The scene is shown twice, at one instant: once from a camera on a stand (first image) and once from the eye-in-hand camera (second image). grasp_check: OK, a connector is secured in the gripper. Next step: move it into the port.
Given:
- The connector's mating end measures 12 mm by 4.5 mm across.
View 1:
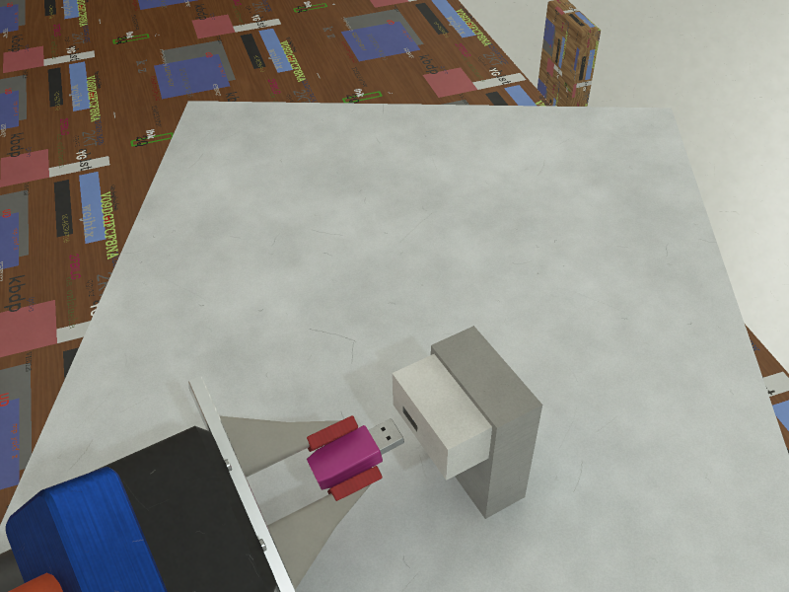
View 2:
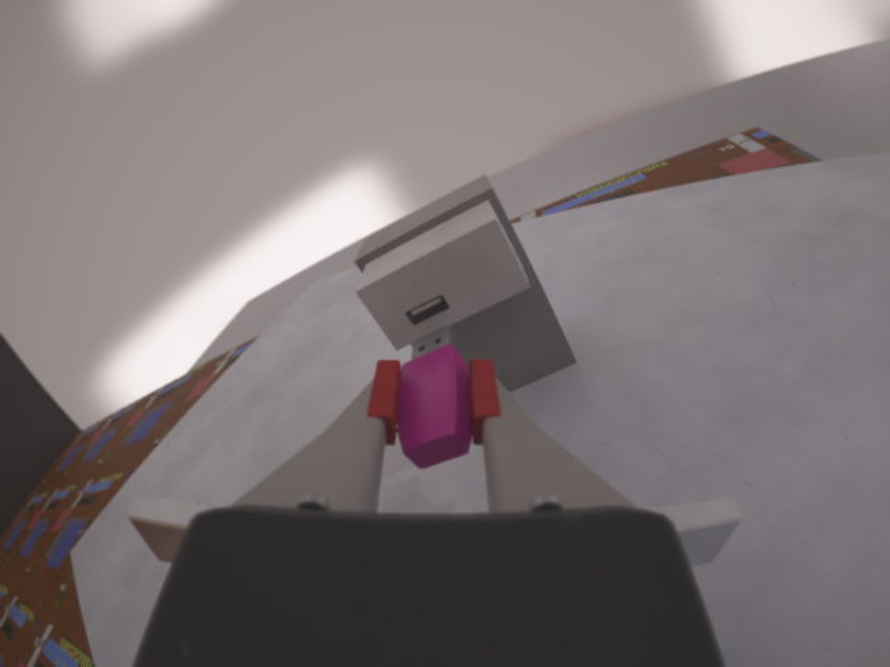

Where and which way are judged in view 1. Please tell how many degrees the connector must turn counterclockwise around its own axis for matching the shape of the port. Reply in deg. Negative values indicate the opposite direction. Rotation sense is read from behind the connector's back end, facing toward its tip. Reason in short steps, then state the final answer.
Across its tip, its midline runs from (391, 420) to (404, 440)
Matched to the port, that would run from (391, 420) to (404, 440)
So it's rolled about 0°
Final answer: 0

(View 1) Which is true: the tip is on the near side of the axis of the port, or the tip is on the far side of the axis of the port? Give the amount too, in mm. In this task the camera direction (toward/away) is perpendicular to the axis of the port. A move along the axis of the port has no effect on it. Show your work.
View 1: tip at (398, 430), port at (410, 418)
View 2: tip at (433, 337), port at (427, 310)
Let g be the gap along the axis, d the offset away from view 1's camera, and s the offset downward in view 1
s ≈ 2.1 mm
In view 1 it looks 7.0 mm out along the axis: 0.96 g + 0.29 d = 7.0
In view 2 it looks 7.8 mm out along the axis: 0.46 g + 0.89 d - 0.02 s = 7.8
Solving: g = 5.5 mm, d = 6.0 mm
Final answer: 6.0 mm to the far side

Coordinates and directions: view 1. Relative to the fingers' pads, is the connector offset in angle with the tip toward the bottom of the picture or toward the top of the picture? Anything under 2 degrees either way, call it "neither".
neither

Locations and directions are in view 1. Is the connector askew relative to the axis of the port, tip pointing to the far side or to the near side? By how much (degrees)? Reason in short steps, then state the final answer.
If it were straight, the connector would be seen about 74° from end-on
It's seen about 82° from end-on
Its back end leans 82 - 74 = 8° to the far side, so its tip points to the near side
Final answer: 8 degrees to the near side

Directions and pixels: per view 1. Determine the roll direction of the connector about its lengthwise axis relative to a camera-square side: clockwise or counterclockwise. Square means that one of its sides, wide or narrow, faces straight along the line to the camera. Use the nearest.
Counterclockwise

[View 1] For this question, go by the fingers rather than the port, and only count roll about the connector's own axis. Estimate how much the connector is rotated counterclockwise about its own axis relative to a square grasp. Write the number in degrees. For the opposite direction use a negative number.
29

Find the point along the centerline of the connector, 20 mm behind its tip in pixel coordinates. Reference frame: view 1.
(357, 451)

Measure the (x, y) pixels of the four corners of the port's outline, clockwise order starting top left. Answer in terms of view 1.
(402, 405), (417, 425), (417, 432), (402, 412)

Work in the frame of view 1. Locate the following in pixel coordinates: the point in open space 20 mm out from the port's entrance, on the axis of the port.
(370, 438)

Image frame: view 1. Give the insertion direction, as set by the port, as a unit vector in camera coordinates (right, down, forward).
[0.87, -0.36, 0.33]

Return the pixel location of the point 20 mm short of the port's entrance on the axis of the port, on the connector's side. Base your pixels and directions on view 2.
(425, 346)

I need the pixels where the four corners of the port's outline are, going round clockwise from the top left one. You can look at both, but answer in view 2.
(404, 312), (441, 294), (450, 307), (413, 325)

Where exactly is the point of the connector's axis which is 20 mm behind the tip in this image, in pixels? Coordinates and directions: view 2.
(434, 385)

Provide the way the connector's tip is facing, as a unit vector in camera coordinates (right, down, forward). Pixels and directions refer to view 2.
[-0.02, -0.63, 0.78]

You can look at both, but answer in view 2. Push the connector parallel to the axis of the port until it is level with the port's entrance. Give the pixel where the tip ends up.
(433, 328)

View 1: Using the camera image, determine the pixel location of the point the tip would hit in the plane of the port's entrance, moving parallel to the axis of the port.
(408, 425)
